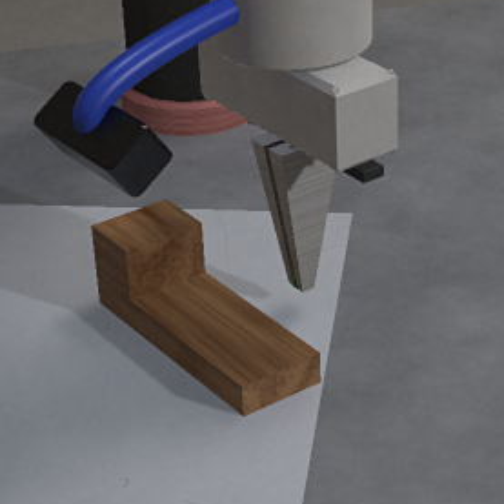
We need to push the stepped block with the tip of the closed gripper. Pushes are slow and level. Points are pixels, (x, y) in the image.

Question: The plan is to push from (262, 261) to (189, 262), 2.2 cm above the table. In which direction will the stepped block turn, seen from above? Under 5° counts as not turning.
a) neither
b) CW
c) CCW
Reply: c
